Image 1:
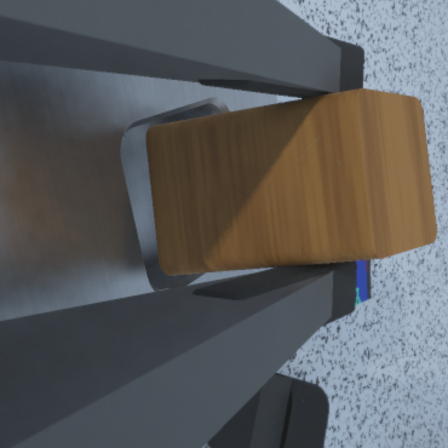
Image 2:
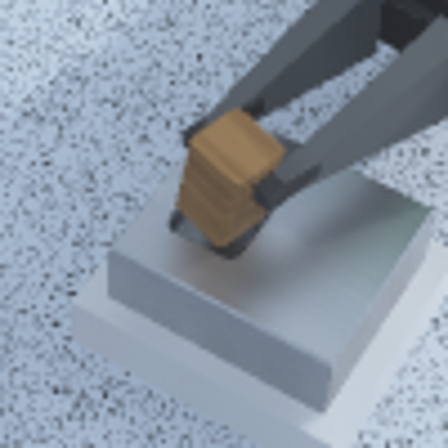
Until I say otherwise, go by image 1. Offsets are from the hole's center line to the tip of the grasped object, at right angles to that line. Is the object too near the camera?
Yes

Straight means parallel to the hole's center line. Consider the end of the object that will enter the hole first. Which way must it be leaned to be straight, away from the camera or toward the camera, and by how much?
Toward the camera, 2°

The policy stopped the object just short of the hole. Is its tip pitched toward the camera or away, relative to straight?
Its tip is pitched away from the camera.

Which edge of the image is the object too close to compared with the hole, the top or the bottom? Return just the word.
bottom

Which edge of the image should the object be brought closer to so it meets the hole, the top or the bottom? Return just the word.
top

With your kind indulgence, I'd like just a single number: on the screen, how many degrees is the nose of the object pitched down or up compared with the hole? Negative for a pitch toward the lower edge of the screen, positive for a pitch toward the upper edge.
-6°

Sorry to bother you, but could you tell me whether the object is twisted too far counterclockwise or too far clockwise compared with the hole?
Clockwise

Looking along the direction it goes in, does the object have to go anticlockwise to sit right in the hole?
Yes
